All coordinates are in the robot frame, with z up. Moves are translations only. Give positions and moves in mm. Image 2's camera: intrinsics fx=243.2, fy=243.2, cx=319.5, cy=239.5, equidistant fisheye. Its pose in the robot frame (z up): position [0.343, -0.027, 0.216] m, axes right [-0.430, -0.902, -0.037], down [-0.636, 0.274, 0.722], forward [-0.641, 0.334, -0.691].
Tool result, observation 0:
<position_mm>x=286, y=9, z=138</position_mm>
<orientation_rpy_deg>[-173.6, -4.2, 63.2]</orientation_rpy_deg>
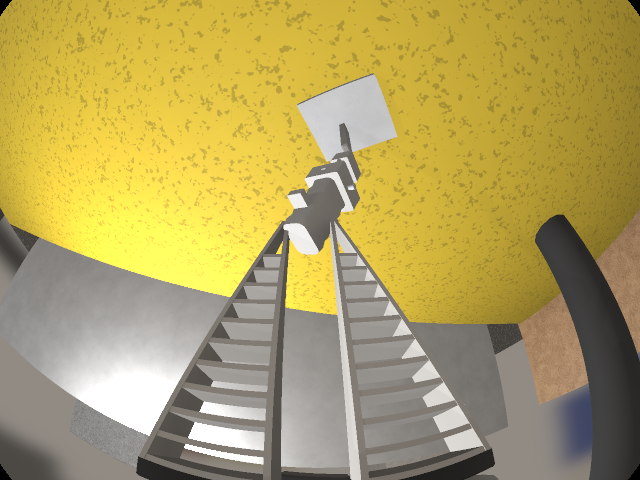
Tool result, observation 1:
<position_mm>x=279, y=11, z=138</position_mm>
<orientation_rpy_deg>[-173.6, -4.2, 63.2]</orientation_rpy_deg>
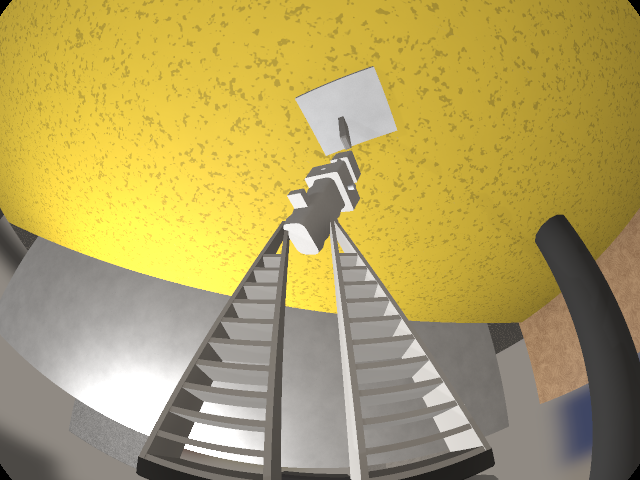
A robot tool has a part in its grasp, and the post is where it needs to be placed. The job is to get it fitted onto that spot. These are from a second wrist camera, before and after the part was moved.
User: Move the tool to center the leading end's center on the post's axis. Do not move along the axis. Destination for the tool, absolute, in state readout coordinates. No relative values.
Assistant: x=279, y=11, z=138
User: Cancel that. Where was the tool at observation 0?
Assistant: x=286, y=9, z=138
